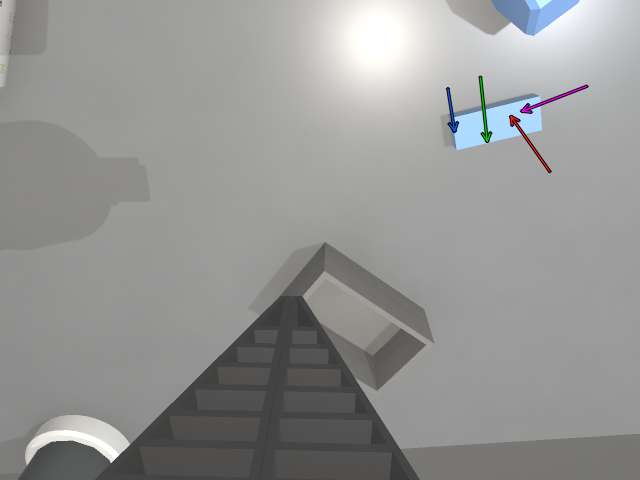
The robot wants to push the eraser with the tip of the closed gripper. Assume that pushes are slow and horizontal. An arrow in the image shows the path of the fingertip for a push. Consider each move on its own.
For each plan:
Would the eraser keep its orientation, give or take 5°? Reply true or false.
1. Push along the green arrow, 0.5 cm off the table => false
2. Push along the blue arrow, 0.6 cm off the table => false
